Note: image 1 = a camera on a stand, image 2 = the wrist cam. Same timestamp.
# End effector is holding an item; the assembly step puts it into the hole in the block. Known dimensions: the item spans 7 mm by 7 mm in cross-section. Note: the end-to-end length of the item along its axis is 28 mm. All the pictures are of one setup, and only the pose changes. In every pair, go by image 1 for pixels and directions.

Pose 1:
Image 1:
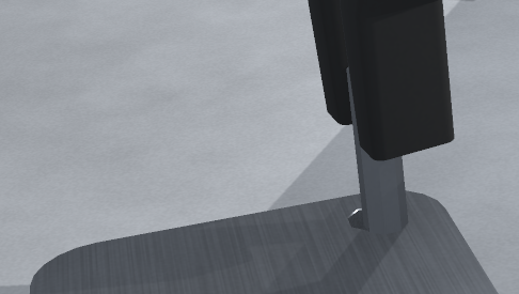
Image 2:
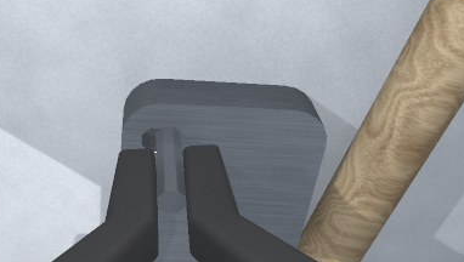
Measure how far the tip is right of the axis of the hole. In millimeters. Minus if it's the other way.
2.2
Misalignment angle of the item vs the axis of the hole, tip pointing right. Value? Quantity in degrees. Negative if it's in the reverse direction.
0
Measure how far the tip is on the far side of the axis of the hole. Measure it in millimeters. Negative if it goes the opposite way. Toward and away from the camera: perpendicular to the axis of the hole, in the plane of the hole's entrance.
-3.0
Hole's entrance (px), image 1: (372, 217)

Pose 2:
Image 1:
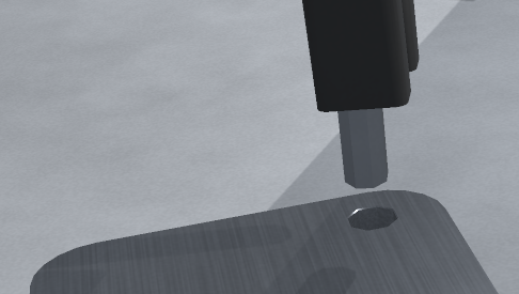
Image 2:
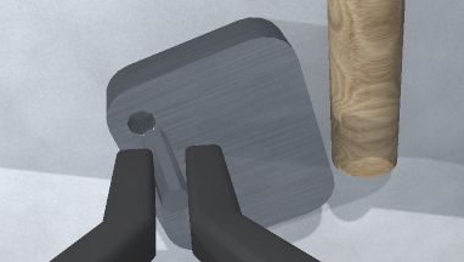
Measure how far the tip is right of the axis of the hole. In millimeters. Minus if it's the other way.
-0.2
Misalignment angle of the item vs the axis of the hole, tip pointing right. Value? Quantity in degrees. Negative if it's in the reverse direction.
-1
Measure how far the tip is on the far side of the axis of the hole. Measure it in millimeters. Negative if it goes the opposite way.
-3.0
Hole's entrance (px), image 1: (372, 217)
